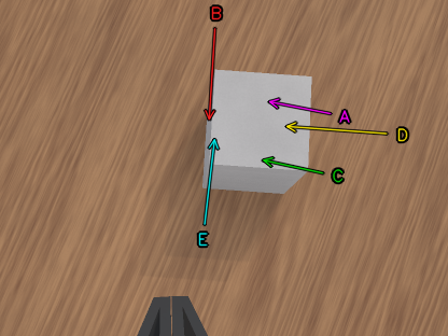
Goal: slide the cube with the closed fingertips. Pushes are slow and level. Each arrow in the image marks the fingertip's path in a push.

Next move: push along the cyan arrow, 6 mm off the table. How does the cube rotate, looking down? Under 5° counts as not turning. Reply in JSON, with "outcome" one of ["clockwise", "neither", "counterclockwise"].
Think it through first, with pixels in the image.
The push goes from [204, 224] to [214, 139].
In the image, it goes mostly up.
The center of mass is at [252, 137]. Projected to the push's height, it's at [247, 147].
The push's line passes left of the center of mass.
Pushing up, left of the center of mass, turns it clockwise.
Answer: {"outcome": "clockwise"}
